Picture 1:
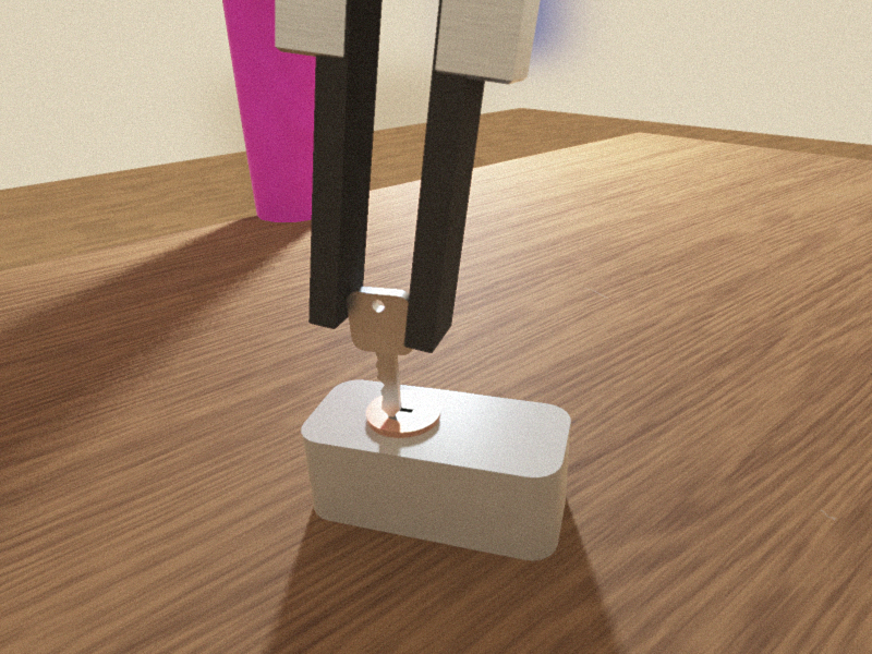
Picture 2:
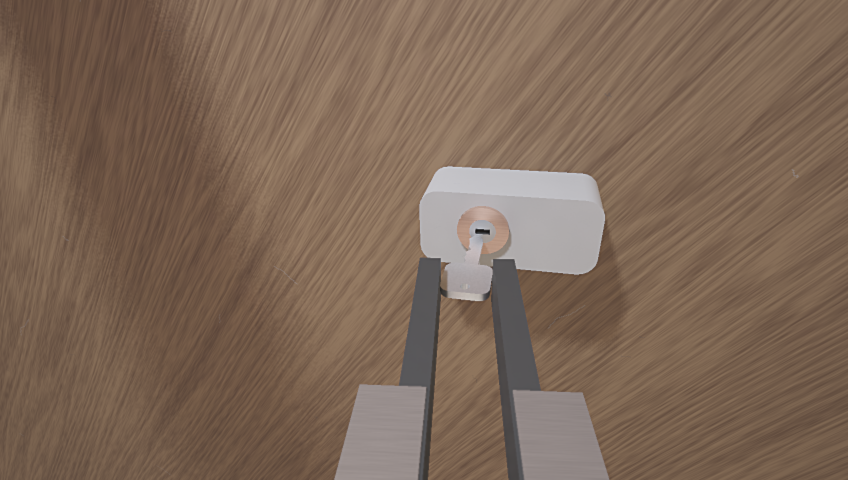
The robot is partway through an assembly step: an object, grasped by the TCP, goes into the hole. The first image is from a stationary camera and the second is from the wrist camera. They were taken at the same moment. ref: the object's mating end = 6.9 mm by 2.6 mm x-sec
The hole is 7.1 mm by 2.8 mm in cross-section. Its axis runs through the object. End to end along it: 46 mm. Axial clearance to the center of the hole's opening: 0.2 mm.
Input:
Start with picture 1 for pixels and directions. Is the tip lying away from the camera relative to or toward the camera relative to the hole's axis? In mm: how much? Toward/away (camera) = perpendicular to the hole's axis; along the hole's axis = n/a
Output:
2.4 mm toward
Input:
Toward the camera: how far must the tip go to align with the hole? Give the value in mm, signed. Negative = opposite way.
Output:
-2.4
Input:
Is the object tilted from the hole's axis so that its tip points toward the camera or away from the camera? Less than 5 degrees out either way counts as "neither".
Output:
neither
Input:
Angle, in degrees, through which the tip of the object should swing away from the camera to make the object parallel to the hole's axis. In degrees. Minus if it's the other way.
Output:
-2.0
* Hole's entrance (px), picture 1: (403, 409)
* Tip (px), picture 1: (392, 414)
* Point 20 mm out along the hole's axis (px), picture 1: (399, 358)
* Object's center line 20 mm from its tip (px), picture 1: (386, 363)
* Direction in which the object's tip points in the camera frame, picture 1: [0.05, 0.88, 0.47]
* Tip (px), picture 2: (476, 238)
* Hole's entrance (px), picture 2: (482, 231)
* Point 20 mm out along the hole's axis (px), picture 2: (477, 252)
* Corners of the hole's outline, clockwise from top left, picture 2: (475, 228), (490, 229), (489, 234), (475, 233)
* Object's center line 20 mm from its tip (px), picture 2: (471, 260)
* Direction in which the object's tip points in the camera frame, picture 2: [0.21, -0.52, 0.83]
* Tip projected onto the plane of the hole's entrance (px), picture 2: (476, 237)
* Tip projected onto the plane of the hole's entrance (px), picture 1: (392, 414)
